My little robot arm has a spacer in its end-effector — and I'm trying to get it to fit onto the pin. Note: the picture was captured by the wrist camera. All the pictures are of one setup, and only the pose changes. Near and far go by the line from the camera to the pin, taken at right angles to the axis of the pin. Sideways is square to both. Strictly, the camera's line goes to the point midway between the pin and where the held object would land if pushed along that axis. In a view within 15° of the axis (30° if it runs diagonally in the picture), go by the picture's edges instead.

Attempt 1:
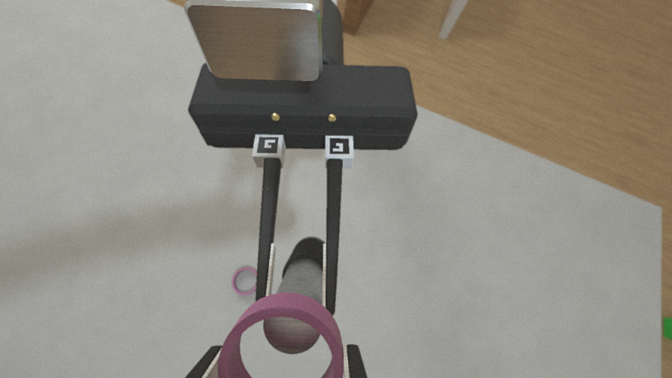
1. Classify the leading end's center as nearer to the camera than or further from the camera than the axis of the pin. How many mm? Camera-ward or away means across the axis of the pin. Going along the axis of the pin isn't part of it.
0.0 mm
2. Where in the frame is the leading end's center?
[286, 346]
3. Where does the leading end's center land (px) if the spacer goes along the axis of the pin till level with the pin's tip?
[292, 325]
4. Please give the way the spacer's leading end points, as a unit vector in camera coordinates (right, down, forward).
[-0.02, -0.03, 1.00]

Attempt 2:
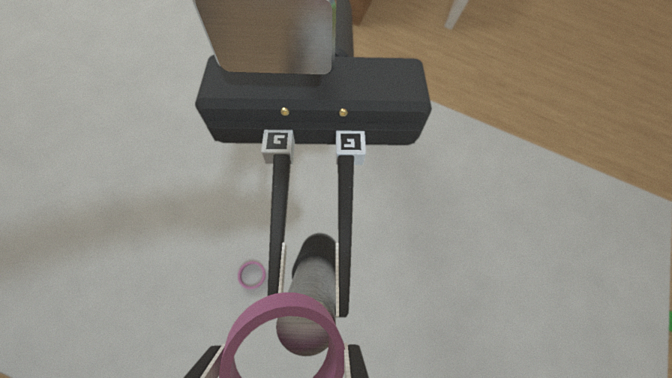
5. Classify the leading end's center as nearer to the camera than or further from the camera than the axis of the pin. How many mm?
Further, 1.9 mm
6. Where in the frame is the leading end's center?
[283, 347]
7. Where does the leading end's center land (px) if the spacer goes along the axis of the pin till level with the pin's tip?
[288, 328]
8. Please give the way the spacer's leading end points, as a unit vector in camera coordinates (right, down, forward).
[-0.24, -0.03, 0.97]

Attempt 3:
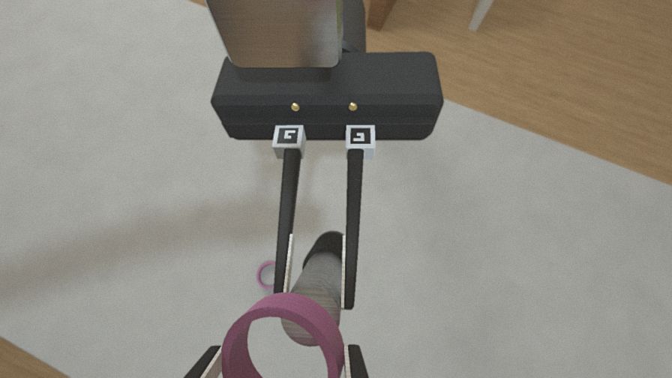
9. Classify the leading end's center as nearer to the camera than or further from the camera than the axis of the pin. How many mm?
Further, 6.6 mm
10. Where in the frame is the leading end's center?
[290, 346]
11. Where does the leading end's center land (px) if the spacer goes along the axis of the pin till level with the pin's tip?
[297, 328]
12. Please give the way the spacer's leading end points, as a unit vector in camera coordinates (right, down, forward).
[0.20, -0.04, 0.98]

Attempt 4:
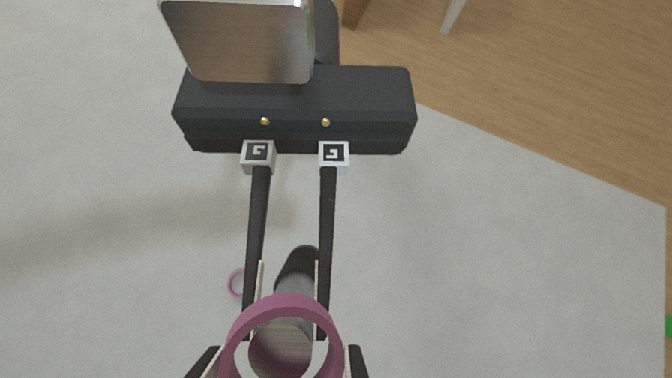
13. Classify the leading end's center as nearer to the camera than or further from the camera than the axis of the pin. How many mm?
Nearer, 6.4 mm
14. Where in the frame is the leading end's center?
[283, 347]
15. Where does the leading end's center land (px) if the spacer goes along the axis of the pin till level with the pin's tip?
[285, 338]
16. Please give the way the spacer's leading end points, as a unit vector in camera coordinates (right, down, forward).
[-0.22, -0.03, 0.98]

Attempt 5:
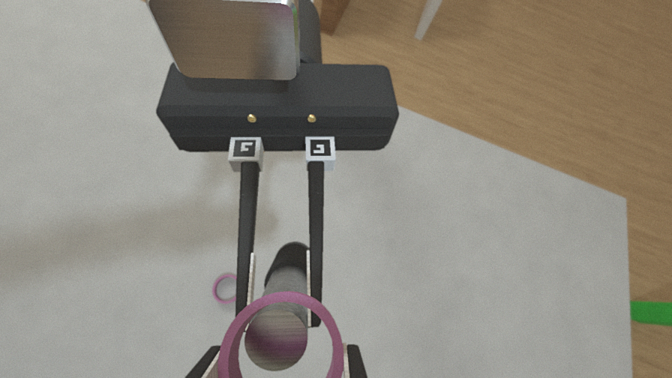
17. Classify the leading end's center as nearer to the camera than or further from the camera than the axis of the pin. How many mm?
Nearer, 2.0 mm
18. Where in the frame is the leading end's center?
[286, 350]
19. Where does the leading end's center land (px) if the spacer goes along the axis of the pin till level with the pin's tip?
[288, 337]
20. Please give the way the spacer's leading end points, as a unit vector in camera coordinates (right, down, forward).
[-0.05, 0.32, 0.95]
